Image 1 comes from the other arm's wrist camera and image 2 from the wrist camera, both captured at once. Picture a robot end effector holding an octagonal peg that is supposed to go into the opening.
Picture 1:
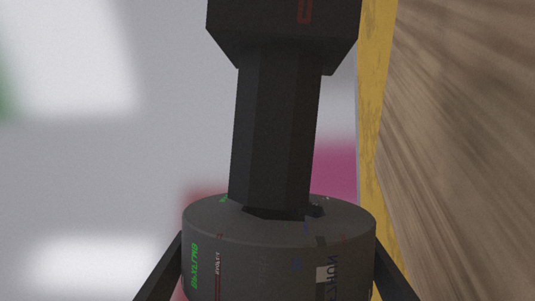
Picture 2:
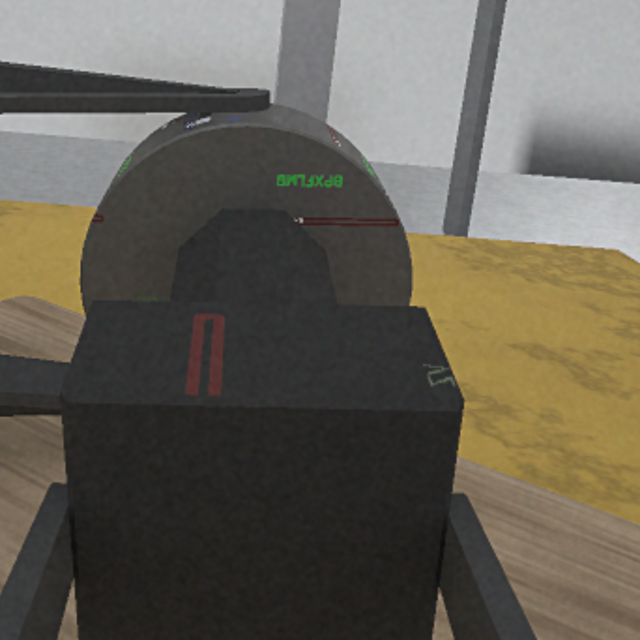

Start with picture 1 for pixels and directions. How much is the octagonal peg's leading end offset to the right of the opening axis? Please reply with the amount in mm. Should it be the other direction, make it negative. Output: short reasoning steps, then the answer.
Tip at x=268, y=198, opening at x=284, y=207
Gap along the axis ≈ 3.9 mm
Pushed straight in, it lands at x=268, y=207
Its miss has a component of 16.0 px to the left
Scale that way ≈ 2.2 px/mm
Offset = 16.0 / 2.2 = 7.3 mm
Answer: -7.3
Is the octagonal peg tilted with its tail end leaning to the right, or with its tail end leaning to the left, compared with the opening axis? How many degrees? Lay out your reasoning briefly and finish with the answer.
Tip at x=268, y=198
50 mm back along its center line: x=279, y=87
If it were straight, that would be at x=271, y=87
The difference has a component of 7.1 px to the right
At about 2.25 px/mm, that's 7.1 / 2.25 = 3.2 mm
Its tail end leans asin(3.2 / 50) = 4° that way, so its tip points to the left
Answer: 4 degrees right
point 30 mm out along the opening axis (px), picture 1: x=286, y=141
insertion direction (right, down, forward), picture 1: [-0.03, 1.00, 0.05]
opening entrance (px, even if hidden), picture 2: x=251, y=298
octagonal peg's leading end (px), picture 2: x=251, y=277
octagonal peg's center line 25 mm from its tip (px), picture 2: x=252, y=328
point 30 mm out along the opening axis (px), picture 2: x=251, y=355
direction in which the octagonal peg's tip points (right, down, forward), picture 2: [0.03, -0.38, 0.93]
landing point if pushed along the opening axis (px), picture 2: x=251, y=270
